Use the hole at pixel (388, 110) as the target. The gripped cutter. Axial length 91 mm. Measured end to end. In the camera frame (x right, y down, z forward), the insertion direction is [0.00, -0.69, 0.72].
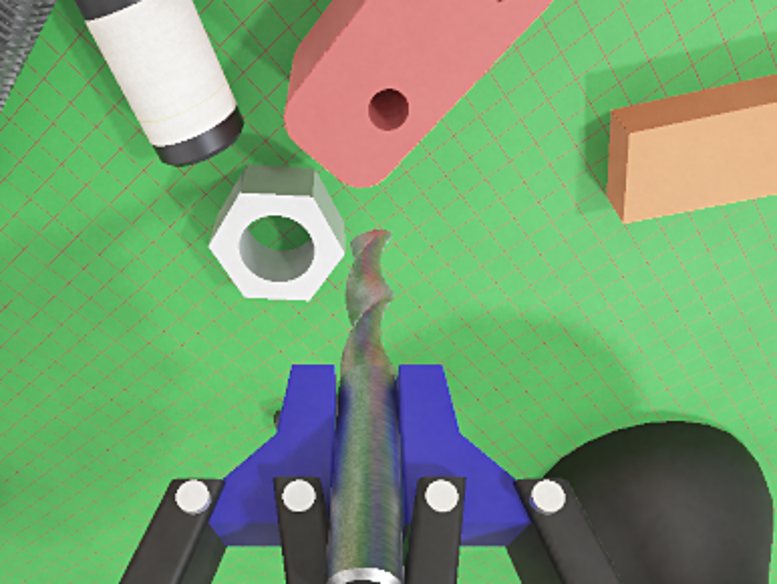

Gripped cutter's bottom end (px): (371, 239)
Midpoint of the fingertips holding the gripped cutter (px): (365, 386)
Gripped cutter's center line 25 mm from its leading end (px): (369, 301)
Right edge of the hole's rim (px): (409, 107)
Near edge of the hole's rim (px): (386, 88)
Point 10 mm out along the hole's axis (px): (390, 125)
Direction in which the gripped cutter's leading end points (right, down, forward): [0.04, -0.67, 0.74]
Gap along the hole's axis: 38 mm
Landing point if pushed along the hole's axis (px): (366, 166)

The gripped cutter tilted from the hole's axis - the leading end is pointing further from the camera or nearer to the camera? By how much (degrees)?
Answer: Further, 2°

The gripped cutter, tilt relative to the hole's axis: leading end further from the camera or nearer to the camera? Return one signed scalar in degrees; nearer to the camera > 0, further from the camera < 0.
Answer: -2

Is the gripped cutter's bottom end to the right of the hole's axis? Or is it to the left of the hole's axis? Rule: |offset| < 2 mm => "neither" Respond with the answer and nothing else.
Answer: Left

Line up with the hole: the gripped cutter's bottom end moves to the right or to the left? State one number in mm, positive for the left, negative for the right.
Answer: -7

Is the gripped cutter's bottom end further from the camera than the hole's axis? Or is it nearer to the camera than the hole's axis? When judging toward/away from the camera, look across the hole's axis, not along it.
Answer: Further
